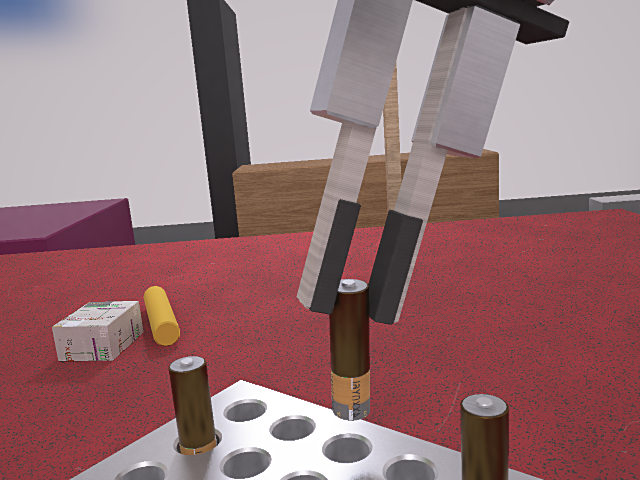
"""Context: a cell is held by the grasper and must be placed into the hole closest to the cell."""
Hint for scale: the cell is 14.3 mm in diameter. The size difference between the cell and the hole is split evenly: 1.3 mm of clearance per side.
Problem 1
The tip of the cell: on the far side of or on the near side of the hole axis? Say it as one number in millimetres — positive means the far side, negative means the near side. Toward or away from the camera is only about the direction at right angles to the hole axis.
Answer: 2.1
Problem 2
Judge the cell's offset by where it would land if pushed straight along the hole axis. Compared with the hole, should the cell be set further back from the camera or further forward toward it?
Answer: Further forward
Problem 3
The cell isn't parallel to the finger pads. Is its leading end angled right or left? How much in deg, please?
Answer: Right, 18°
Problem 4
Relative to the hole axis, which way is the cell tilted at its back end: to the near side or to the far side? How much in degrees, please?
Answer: Near side, 3°
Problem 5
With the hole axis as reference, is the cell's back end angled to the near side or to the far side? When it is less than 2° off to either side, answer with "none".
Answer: Near side
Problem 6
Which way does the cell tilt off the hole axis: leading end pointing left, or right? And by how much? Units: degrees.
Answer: Left, 2°
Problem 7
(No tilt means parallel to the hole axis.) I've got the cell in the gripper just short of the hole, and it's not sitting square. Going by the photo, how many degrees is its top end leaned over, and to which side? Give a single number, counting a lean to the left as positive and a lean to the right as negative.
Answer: -2°
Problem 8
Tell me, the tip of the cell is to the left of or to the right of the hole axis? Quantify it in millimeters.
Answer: Right, 2.5 mm
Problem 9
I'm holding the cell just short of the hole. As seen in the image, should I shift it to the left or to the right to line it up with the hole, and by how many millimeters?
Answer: To the left, 2.5 mm
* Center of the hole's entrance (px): [346, 447]
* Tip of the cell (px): [351, 410]
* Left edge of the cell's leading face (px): [332, 410]
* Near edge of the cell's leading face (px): [351, 421]
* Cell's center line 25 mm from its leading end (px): [349, 350]
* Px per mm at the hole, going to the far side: 1.6
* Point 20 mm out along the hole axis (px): [343, 399]
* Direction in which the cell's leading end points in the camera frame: [0.03, 0.96, 0.28]
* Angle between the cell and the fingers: 19°
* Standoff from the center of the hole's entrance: 14.2 mm
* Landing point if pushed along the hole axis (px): [353, 444]
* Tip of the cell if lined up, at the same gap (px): [344, 413]
